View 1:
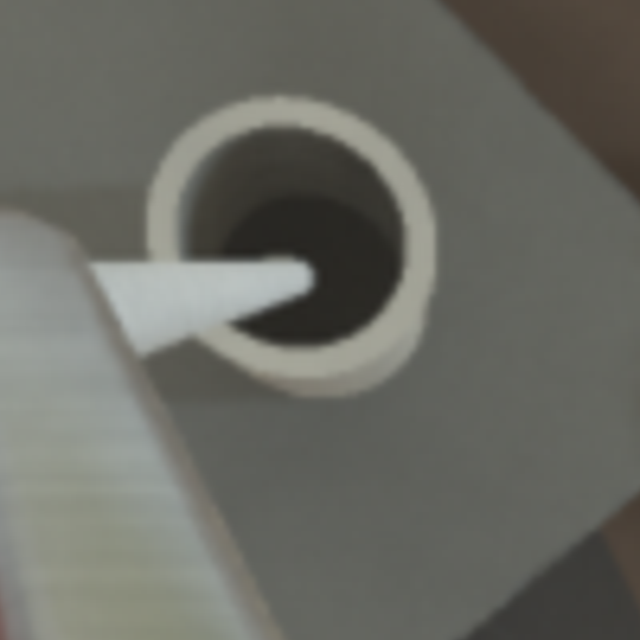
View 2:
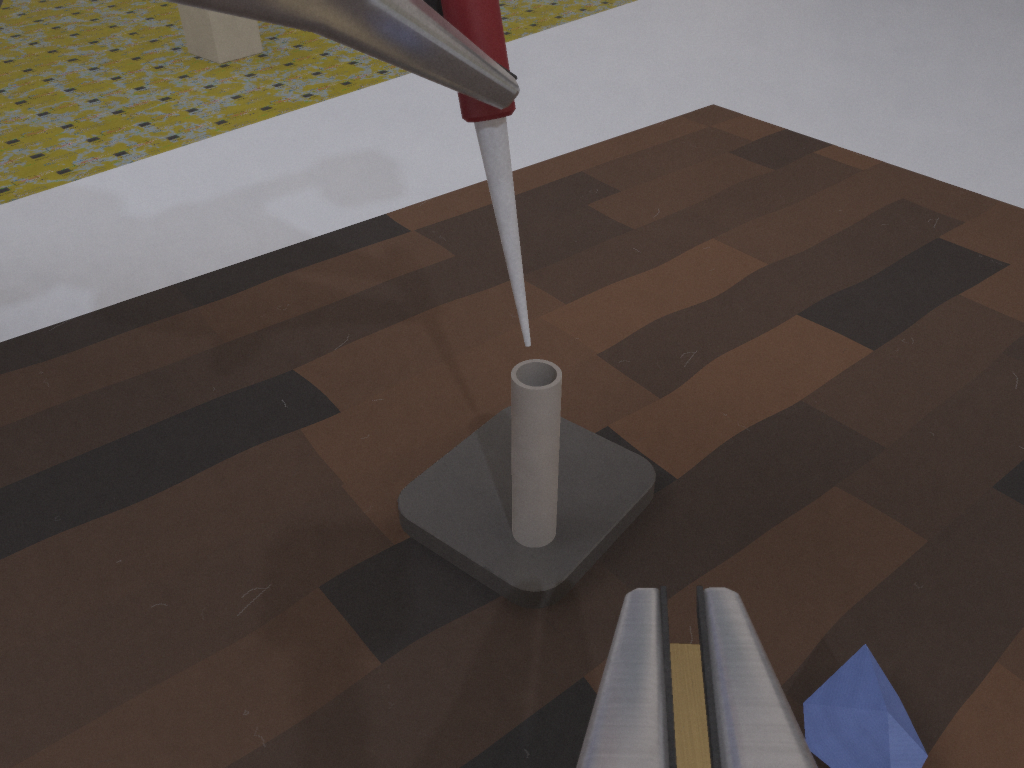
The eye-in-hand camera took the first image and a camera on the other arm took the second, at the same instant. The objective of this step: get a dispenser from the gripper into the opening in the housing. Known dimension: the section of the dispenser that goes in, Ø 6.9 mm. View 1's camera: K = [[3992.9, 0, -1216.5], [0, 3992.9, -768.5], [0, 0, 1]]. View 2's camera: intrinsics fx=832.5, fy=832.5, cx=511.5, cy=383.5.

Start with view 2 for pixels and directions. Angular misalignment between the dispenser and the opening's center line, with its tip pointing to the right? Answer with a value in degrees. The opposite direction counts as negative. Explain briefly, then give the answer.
Tip at (528,345)
50 mm back along its center line: (490,120)
If it were straight, that would be at (529,132)
The difference has a component of 41.4 px to the left
At about 4.99 px/mm, that's 41.4 / 4.99 = 8.3 mm
Its top leans asin(8.3 / 50) = 10° that way, so its tip points to the right
So: 10
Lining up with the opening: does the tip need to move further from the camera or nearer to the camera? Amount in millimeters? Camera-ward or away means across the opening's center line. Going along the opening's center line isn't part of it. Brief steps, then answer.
Tip at (528,345), opening at (536,374)
Gap along the axis ≈ 8.7 mm
Pushed straight in, it lands at (527,375)
Its miss has a component of 1.8 px nearer to the camera
Scale that way ≈ 2.54 px/mm
Offset = 1.8 / 2.54 = 0.7 mm
So: further, 0.7 mm
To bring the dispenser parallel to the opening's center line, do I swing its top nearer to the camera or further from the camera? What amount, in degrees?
nearer, 15°
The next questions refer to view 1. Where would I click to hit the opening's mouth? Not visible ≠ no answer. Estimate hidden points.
(289,236)
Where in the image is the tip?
(295,277)
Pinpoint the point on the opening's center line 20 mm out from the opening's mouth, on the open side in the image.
(278,209)
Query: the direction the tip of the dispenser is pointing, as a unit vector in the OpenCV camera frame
[0.62, 0.14, 0.77]
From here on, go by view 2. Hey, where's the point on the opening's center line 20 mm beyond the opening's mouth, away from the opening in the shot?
(537,301)
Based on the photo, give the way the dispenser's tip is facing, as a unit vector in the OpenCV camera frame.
[0.16, 0.92, 0.37]
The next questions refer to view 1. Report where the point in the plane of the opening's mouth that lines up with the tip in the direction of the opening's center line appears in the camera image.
(299,285)
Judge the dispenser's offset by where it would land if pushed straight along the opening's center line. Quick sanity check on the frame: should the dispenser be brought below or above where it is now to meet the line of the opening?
Above
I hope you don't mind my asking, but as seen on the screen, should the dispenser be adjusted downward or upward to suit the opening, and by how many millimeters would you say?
Upward, 2.1 mm
